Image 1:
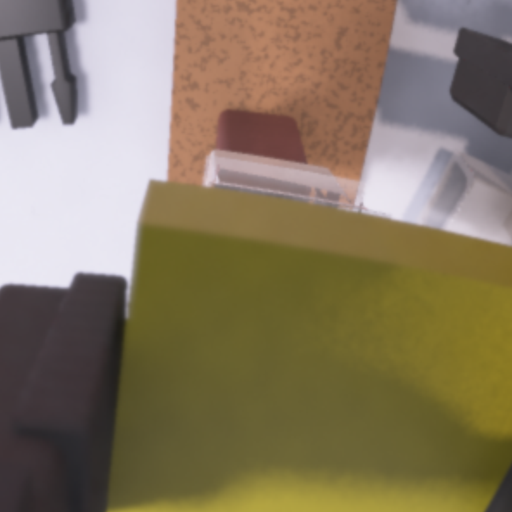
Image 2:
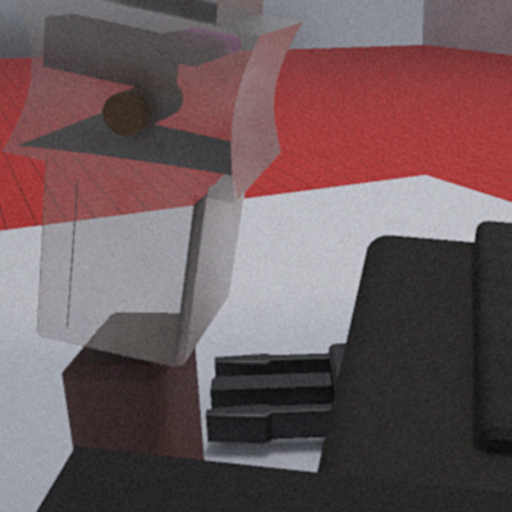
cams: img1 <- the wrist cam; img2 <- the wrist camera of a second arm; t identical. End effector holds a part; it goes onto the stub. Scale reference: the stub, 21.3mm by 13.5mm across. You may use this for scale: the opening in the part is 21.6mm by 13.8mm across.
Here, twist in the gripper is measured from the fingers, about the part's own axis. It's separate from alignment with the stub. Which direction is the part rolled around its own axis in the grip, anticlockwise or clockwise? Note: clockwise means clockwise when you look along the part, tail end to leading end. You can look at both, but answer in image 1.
clockwise
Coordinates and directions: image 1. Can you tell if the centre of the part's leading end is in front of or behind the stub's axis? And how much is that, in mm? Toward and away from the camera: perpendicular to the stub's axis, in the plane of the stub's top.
1.8 mm in front
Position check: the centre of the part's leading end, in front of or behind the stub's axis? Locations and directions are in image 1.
in front
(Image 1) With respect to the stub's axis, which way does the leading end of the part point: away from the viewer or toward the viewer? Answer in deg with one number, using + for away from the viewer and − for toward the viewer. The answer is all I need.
11
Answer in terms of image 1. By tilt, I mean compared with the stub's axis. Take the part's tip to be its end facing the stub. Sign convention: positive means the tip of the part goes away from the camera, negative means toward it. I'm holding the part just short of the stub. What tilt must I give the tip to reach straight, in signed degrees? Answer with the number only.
-11
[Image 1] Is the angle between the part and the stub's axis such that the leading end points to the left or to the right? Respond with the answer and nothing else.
left
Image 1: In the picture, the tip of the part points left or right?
left
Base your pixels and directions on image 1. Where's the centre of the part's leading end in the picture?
(264, 198)
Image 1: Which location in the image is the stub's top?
(263, 198)
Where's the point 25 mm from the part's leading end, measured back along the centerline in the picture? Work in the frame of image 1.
(277, 240)
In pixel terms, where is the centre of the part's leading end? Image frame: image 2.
(142, 313)
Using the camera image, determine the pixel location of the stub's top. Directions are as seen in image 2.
(131, 336)
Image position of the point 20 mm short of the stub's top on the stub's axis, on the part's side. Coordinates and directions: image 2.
(114, 191)
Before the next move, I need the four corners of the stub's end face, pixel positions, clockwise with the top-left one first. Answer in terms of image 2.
(113, 311), (183, 312), (151, 365), (70, 363)
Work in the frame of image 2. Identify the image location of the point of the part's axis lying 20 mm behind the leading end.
(157, 168)
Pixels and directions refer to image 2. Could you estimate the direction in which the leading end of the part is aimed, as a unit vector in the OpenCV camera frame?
[-0.20, 0.90, 0.40]
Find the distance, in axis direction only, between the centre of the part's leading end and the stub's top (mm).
3.4
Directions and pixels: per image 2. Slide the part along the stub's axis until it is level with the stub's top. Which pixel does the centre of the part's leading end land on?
(144, 336)
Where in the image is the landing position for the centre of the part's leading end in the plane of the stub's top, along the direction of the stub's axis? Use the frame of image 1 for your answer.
(264, 190)
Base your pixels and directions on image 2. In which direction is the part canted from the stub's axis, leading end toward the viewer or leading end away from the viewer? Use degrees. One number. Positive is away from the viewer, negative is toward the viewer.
4
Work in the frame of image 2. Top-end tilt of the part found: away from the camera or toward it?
The top end is tilted 4° toward the camera.
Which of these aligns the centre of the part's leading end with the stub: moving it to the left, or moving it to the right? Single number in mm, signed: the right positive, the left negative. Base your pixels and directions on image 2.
-1.8
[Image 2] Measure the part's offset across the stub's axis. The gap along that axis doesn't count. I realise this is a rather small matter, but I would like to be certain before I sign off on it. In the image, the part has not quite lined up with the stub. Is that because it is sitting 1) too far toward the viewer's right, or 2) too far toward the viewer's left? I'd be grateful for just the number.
1
